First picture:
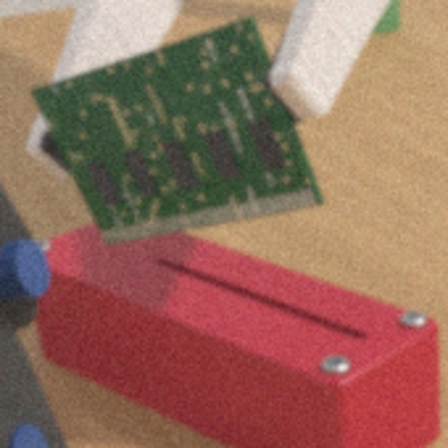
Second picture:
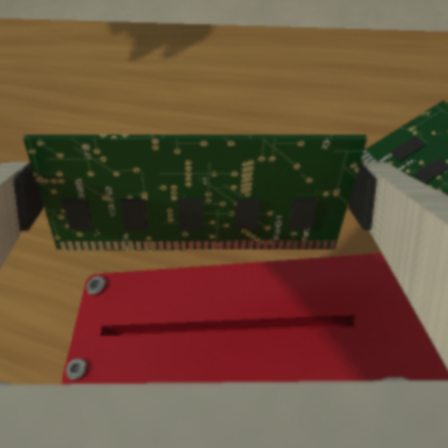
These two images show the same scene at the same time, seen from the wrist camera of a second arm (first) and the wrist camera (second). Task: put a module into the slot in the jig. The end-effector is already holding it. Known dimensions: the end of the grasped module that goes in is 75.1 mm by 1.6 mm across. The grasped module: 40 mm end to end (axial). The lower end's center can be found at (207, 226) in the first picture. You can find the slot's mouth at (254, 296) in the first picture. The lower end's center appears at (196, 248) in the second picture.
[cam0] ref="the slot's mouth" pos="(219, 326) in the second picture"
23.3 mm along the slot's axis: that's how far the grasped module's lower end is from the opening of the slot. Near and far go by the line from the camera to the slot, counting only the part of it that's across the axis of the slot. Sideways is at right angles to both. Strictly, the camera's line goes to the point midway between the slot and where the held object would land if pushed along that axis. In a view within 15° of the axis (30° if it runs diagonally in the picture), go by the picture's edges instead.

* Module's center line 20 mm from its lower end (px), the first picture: (171, 145)
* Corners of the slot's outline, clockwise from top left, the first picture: (151, 261), (161, 257), (370, 335), (360, 340)
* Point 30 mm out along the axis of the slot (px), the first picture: (239, 184)
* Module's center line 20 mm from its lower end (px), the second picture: (196, 198)
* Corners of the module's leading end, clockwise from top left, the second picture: (63, 246), (328, 245), (329, 249), (63, 251)
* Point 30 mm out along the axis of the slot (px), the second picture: (183, 274)
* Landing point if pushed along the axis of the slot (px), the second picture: (222, 289)
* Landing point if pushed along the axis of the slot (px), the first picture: (220, 313)

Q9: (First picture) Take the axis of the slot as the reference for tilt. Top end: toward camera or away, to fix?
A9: toward

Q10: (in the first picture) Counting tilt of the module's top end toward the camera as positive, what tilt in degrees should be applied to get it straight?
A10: 11°

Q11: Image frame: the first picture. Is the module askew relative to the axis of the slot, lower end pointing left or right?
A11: Right

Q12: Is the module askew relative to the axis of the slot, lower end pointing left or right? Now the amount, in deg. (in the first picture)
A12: 16° right

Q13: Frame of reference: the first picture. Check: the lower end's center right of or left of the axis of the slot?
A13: Left

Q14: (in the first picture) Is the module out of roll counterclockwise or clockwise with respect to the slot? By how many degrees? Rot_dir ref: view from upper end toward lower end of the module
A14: 8° counterclockwise

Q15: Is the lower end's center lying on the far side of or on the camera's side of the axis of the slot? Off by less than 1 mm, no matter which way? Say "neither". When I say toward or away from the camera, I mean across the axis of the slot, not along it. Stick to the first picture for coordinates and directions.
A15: Camera's side

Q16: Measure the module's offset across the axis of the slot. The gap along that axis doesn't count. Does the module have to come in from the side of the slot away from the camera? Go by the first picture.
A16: No

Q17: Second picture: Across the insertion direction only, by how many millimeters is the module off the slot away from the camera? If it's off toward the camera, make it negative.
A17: +10.2 mm

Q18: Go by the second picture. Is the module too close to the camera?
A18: No.
